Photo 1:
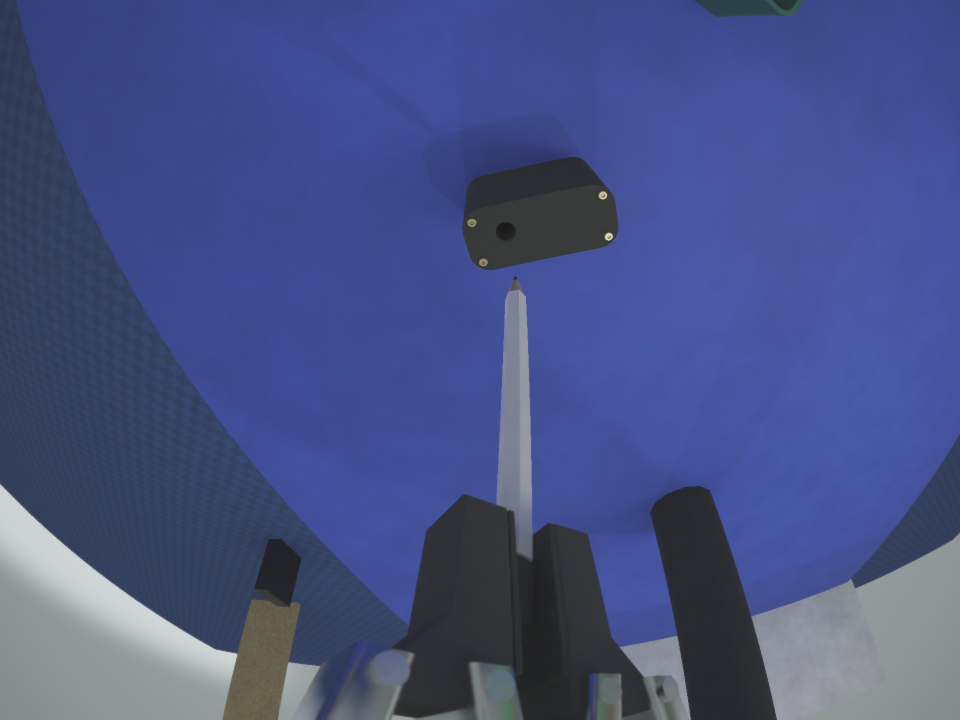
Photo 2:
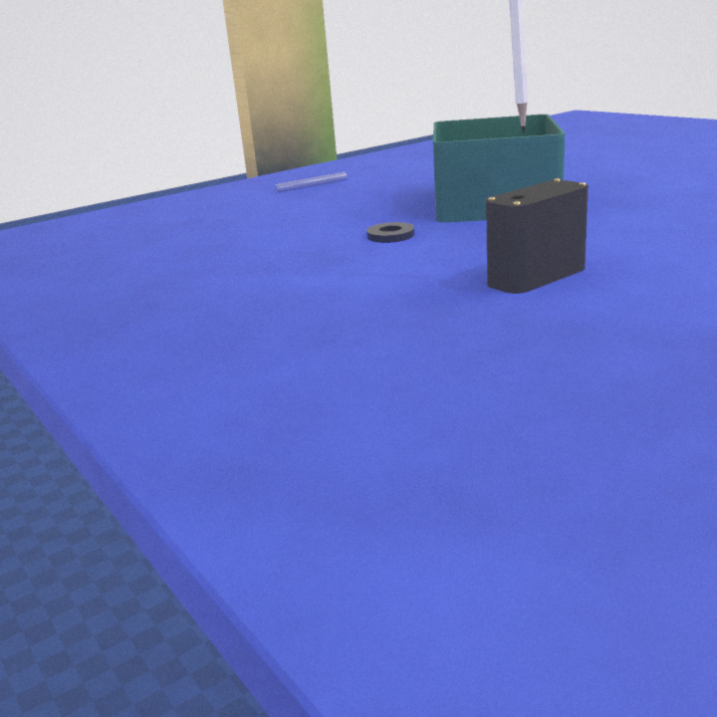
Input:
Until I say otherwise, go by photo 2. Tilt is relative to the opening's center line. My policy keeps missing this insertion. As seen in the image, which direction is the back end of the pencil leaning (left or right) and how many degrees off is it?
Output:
Left, 4 degrees
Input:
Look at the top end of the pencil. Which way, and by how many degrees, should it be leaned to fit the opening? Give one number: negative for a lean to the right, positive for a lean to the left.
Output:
-4°
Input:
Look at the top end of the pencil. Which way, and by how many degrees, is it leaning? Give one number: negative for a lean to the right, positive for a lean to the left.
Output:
+4°
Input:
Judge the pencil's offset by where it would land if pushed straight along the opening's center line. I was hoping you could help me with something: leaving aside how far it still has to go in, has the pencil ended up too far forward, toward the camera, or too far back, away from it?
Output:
forward
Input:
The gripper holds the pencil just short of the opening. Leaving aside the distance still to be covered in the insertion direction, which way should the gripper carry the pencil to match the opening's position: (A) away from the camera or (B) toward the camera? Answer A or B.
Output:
A
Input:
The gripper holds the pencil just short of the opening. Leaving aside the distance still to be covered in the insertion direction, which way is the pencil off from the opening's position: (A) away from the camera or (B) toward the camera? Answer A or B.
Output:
B
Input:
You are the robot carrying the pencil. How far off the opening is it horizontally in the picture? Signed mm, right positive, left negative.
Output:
+3.7 mm
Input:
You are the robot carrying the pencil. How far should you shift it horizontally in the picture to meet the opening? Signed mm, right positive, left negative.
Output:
-3.7 mm
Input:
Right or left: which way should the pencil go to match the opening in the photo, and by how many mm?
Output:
Left, 3.7 mm
